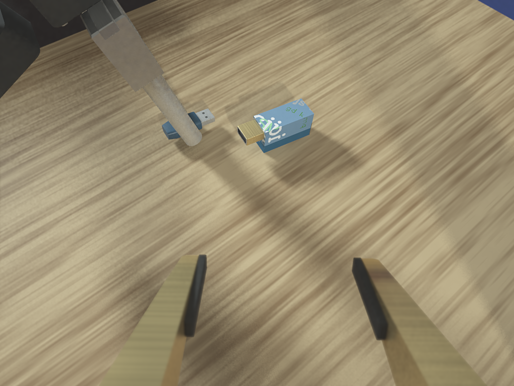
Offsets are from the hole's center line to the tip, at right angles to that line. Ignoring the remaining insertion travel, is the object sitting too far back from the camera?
Yes.

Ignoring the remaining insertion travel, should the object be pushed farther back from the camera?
No.

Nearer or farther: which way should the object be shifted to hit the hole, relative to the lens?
Nearer

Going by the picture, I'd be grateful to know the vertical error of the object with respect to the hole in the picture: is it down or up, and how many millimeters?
Up, 22.8 mm

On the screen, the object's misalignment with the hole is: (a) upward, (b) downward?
(a) upward

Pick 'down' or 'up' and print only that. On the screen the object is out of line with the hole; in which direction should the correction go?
down
